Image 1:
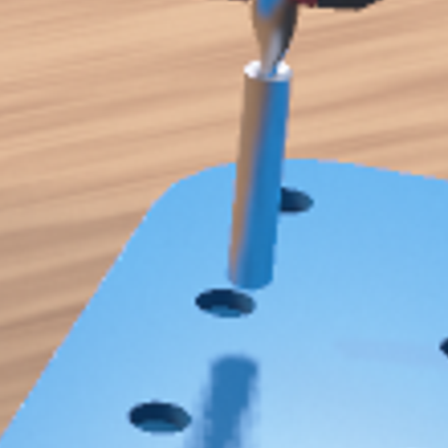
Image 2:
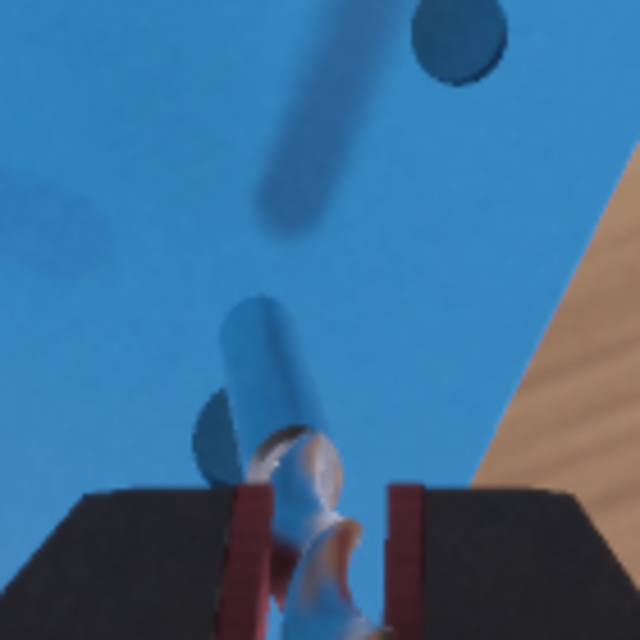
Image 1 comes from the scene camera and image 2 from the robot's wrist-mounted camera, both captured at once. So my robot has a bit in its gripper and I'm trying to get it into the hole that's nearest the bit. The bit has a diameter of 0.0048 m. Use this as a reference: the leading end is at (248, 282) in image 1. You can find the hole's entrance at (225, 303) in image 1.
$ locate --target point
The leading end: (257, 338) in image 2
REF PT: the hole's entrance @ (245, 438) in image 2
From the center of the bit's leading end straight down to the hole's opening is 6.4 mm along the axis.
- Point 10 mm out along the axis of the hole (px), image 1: (233, 220)
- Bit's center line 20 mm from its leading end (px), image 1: (265, 109)
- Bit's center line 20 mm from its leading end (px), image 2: (287, 450)
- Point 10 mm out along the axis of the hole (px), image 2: (257, 496)
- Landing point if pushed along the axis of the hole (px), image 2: (249, 308)
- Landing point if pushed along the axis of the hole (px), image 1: (243, 335)
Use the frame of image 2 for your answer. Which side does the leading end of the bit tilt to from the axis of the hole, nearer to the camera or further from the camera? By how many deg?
0°
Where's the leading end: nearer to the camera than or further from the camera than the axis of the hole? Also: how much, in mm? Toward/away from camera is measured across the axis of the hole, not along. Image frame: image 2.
7.0 mm nearer
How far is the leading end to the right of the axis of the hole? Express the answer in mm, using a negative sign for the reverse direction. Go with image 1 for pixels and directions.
2.2
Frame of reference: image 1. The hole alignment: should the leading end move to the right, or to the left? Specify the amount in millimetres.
2.2 mm left
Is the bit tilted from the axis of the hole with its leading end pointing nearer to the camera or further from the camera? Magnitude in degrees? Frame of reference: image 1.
0°
